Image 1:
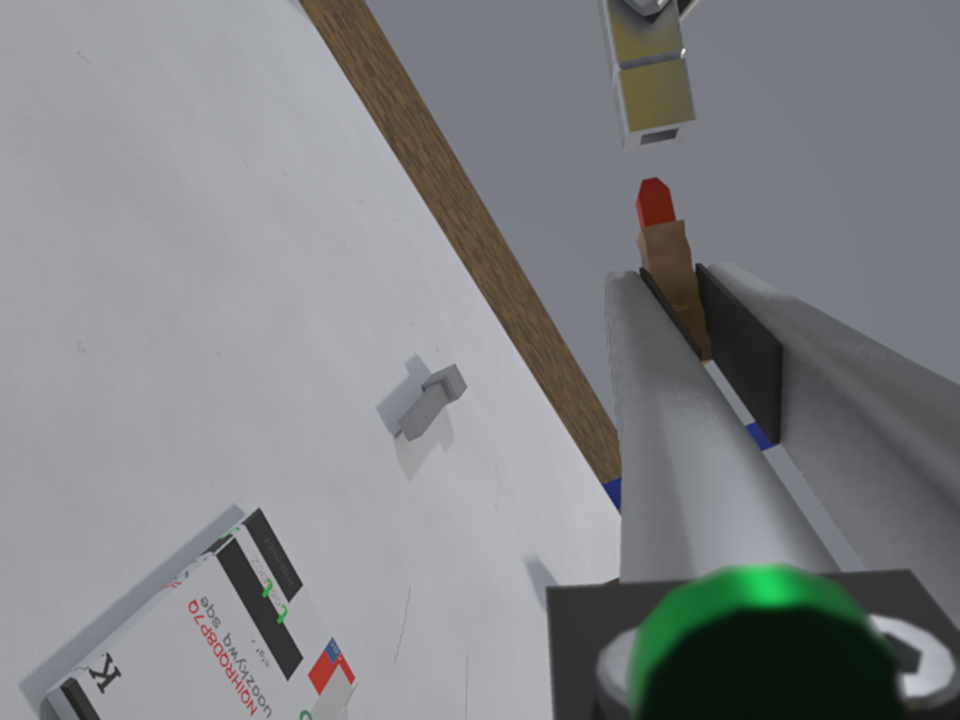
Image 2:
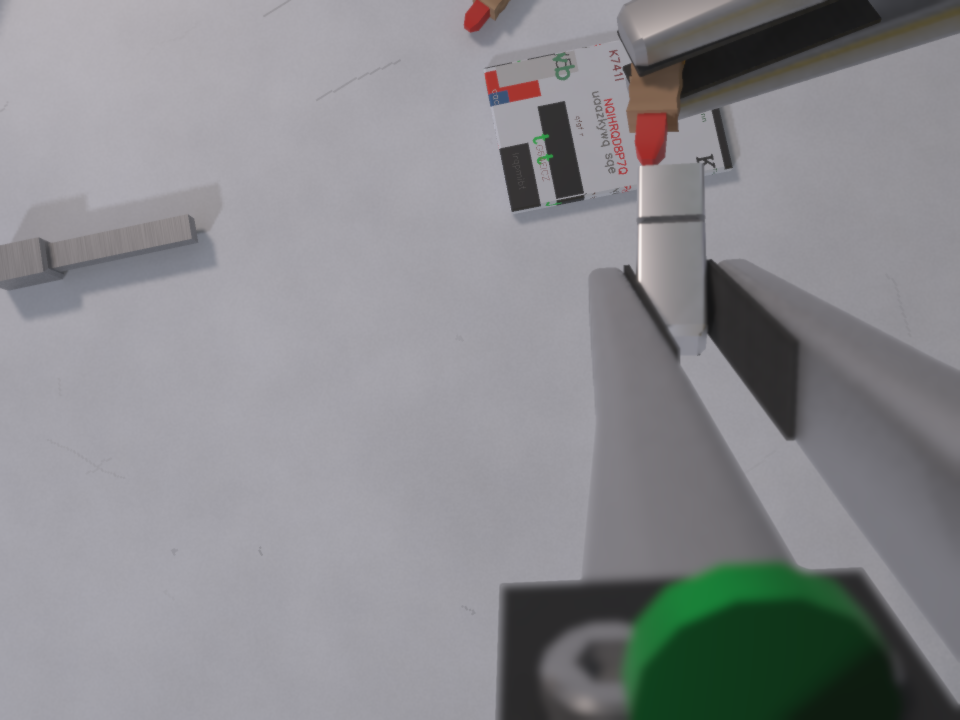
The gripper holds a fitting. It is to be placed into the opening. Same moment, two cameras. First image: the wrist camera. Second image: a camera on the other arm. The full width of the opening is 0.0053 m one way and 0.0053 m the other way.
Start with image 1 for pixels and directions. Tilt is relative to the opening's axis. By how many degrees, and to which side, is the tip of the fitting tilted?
2.0° to the left
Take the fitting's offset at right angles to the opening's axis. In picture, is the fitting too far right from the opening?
No
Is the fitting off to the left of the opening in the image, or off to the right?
It's off to the left.
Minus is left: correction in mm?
2.5 mm
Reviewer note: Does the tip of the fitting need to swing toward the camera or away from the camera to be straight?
The tip needs to swing 4.2° toward the camera.
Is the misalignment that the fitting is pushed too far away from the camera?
Yes
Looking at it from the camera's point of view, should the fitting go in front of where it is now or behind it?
front
